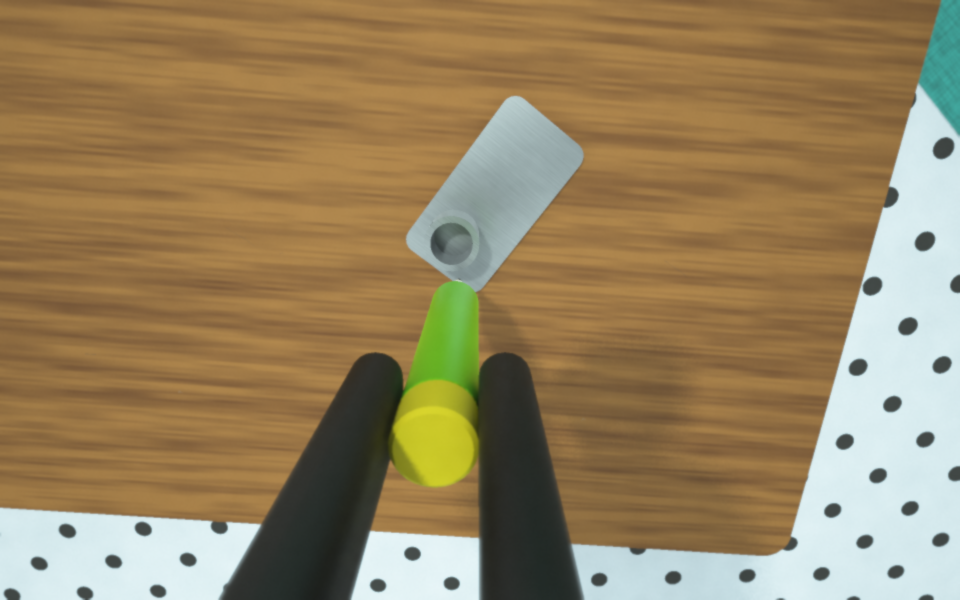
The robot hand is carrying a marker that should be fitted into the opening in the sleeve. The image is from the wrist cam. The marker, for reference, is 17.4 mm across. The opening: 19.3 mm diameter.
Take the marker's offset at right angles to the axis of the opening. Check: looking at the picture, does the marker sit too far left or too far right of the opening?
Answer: Too far right
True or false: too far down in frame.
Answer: True
